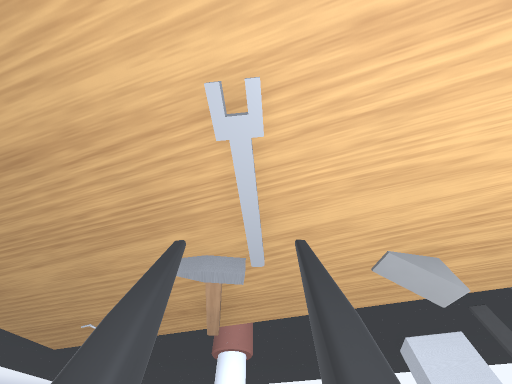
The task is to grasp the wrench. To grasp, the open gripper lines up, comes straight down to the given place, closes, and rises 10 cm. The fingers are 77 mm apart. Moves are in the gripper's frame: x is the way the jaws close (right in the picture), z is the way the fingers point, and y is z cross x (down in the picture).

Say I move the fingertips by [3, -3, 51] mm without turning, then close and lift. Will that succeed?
No

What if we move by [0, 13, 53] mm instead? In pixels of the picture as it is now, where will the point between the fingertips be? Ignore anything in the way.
[244, 208]

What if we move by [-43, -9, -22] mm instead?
[164, 261]
